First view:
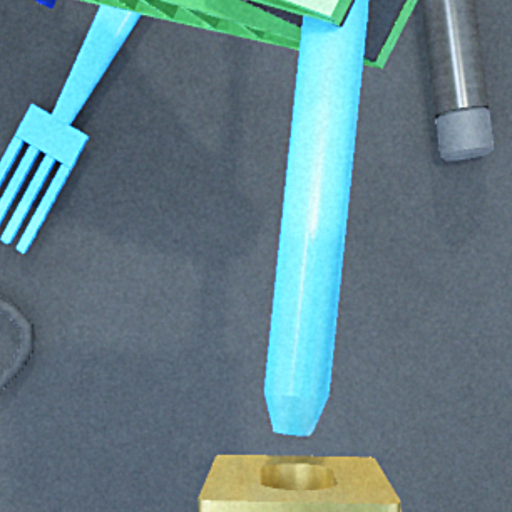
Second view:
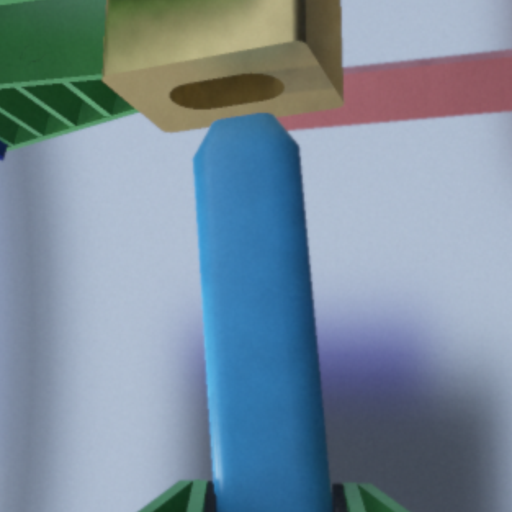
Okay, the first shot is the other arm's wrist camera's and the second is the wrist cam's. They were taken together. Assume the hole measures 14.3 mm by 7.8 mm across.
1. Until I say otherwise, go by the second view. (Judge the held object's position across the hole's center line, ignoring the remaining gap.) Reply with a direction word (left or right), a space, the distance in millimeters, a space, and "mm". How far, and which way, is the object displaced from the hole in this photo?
right 2 mm
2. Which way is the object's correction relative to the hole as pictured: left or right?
Left
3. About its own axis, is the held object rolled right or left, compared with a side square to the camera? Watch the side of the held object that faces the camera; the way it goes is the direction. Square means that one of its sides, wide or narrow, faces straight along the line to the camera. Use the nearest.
left
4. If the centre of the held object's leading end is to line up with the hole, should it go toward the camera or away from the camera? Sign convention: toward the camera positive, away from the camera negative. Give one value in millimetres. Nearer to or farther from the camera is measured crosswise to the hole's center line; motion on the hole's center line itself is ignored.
-1
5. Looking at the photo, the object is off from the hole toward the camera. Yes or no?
Yes
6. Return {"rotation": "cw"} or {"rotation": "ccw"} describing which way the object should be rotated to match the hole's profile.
{"rotation": "ccw"}
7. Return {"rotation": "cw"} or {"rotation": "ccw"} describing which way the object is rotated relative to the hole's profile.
{"rotation": "cw"}
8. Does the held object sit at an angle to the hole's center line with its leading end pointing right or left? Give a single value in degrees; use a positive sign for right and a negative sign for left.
-4.6
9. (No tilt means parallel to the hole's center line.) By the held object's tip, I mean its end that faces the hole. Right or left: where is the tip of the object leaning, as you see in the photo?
left
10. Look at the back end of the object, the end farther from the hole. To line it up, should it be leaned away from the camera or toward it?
Toward it
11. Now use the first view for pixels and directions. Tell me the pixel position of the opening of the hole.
(297, 476)
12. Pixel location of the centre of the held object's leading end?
(293, 431)
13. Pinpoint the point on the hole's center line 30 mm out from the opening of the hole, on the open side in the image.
(301, 183)
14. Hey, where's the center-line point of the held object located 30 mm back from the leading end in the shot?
(322, 149)
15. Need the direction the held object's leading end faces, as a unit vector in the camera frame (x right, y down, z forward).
[-0.10, 0.99, -0.03]
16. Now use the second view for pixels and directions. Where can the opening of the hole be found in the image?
(226, 92)
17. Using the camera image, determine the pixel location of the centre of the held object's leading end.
(243, 121)
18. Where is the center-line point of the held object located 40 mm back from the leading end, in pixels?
(270, 470)
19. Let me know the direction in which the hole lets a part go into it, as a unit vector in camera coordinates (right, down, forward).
[0.01, -0.97, 0.26]
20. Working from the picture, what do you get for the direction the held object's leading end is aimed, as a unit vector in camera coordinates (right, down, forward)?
[-0.07, -0.98, 0.20]
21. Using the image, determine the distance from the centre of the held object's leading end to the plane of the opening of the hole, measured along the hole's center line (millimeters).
4 mm
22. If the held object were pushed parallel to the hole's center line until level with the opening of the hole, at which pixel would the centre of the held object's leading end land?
(243, 87)
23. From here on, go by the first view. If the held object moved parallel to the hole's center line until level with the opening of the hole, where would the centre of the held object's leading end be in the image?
(292, 471)
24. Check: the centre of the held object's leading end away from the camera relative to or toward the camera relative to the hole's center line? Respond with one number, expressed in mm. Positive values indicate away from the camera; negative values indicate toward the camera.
2
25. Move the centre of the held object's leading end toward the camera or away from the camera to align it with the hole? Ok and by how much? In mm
toward, 2 mm
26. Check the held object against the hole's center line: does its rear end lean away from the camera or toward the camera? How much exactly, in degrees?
away, 3.0°
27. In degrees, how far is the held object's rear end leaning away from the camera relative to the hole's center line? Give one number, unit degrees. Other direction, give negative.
3.0
